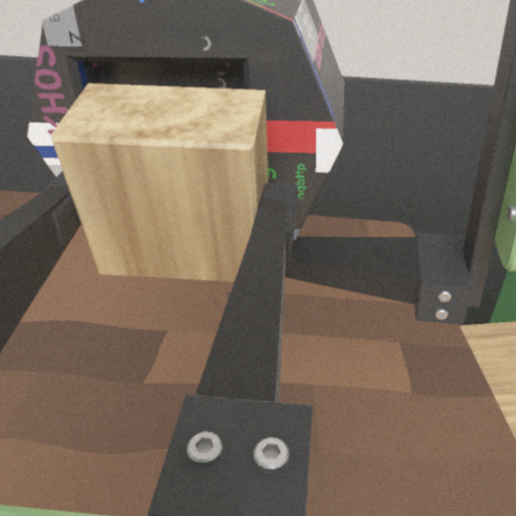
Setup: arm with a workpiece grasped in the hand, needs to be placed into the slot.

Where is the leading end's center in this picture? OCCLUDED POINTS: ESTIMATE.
[188, 158]

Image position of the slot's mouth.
[168, 144]

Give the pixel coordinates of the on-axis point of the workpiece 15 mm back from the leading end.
[176, 190]

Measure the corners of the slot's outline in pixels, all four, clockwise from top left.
[73, 63], [241, 65], [251, 215], [107, 210]

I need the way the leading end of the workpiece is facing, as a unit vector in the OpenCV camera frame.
[0.07, -0.67, 0.74]

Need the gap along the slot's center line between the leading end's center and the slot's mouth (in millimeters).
7.5 mm

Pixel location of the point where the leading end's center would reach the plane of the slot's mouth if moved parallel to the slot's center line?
[194, 148]

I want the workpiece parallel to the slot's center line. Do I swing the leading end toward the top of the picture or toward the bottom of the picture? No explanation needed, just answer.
down

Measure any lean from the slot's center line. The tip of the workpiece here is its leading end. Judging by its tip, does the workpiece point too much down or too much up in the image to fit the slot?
up

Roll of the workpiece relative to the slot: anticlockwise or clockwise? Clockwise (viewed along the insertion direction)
clockwise

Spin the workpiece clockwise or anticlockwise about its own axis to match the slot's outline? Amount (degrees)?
anticlockwise, 2.0 degrees

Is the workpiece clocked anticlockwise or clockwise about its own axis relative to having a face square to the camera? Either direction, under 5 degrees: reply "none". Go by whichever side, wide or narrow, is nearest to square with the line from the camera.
anticlockwise

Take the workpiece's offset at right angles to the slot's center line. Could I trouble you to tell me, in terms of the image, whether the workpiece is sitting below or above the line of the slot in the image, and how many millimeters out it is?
Below, 1.0 mm

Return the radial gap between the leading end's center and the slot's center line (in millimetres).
8.1 mm
